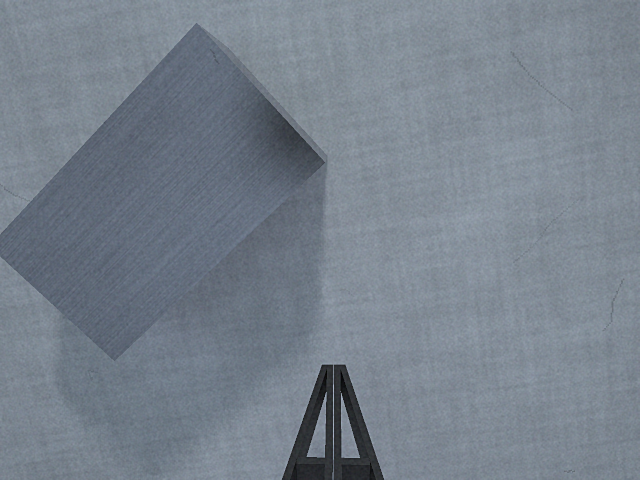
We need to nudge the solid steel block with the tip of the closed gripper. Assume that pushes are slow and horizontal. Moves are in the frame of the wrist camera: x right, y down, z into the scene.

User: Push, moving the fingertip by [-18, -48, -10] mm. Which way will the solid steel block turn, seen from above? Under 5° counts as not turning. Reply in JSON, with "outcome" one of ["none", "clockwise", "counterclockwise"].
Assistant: {"outcome": "counterclockwise"}

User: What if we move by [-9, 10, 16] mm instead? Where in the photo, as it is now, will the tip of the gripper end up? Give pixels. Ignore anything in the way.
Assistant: [299, 394]

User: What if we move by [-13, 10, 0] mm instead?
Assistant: [283, 415]
